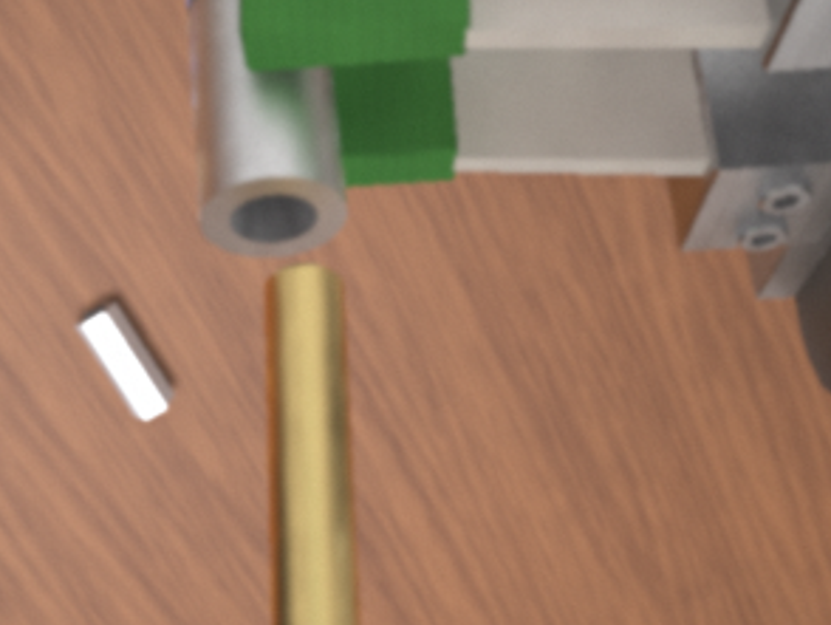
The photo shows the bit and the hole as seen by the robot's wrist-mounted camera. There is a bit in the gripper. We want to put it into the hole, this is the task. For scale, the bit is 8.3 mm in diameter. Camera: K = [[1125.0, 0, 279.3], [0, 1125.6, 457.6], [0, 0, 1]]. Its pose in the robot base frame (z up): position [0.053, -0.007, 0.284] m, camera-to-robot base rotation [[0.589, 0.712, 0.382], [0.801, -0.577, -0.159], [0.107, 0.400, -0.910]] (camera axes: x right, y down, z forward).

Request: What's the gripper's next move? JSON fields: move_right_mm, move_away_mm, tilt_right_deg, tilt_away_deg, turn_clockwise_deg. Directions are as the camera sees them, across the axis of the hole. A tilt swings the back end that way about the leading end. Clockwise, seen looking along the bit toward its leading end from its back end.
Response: {"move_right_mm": -2.5, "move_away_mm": -3.0, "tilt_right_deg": 3, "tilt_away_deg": 0, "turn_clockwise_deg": 0}
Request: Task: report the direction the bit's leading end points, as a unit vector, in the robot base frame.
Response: [-0.55, 0.47, -0.69]
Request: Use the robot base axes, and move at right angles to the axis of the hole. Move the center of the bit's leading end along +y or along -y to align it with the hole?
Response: -y
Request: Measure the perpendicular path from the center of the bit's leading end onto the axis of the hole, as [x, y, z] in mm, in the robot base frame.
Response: [-3.2, -1.2, 1.9]
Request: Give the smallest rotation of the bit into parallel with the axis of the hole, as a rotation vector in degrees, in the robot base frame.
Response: [-2, 1, 2]
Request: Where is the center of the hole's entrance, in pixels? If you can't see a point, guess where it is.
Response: (273, 219)
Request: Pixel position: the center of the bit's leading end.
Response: (303, 279)
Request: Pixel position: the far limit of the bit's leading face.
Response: (304, 294)
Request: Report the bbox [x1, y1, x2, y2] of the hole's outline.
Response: [229, 194, 317, 243]
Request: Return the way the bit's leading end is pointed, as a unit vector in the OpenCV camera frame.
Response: [-0.02, -0.94, 0.35]
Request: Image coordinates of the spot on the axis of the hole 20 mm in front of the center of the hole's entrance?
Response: (289, 399)
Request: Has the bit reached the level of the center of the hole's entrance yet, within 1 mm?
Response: No
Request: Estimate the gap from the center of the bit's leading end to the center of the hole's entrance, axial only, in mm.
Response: 6 mm
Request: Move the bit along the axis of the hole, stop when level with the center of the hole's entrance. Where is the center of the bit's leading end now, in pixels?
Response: (299, 232)
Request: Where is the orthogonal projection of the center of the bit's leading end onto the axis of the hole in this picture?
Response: (277, 266)
